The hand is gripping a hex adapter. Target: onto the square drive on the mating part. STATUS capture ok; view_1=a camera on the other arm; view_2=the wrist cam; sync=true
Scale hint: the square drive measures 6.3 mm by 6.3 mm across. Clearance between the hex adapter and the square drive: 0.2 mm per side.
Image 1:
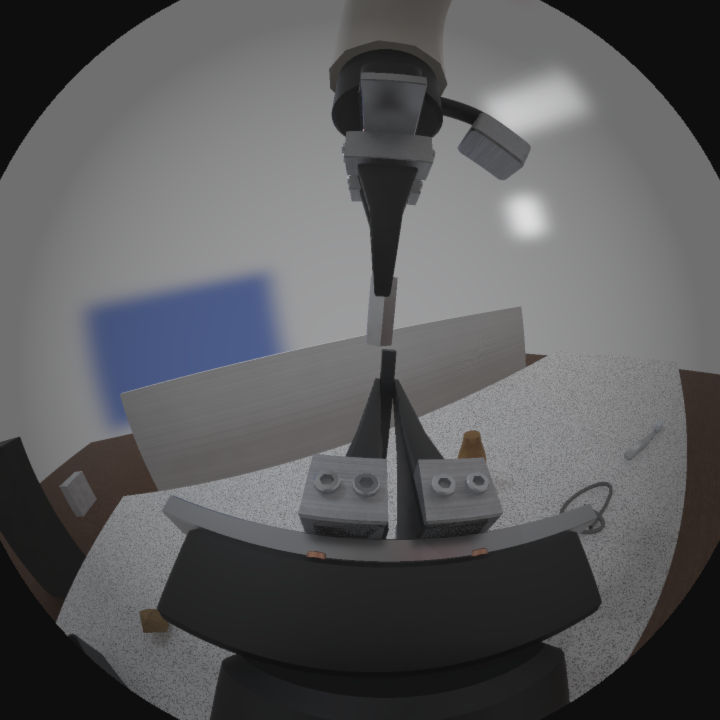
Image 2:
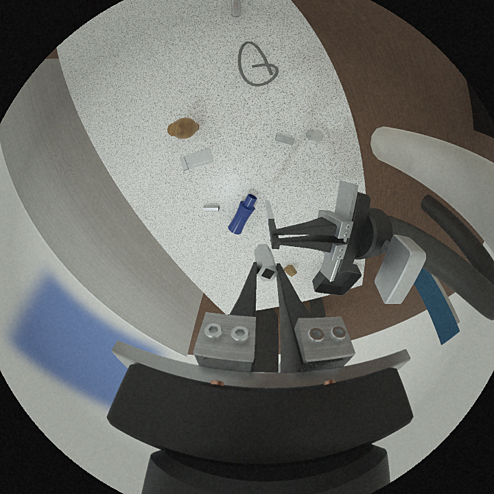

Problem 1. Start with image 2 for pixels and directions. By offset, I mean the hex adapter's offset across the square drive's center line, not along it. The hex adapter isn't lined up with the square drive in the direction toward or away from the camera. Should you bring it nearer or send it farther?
Nearer

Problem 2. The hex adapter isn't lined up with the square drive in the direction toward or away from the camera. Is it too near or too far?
Too far

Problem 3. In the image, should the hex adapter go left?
No

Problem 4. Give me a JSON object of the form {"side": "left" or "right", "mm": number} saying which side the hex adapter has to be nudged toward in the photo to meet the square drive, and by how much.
{"side": "right", "mm": 11.1}

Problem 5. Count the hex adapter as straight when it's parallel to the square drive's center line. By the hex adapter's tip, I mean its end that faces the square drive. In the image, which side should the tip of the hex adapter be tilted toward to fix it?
Right

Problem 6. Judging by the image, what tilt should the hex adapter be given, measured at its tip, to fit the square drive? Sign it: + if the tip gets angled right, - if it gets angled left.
6°

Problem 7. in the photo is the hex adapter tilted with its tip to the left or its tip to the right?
left

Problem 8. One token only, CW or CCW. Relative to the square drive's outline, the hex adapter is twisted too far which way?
CW

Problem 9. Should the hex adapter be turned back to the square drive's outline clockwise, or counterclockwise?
counterclockwise
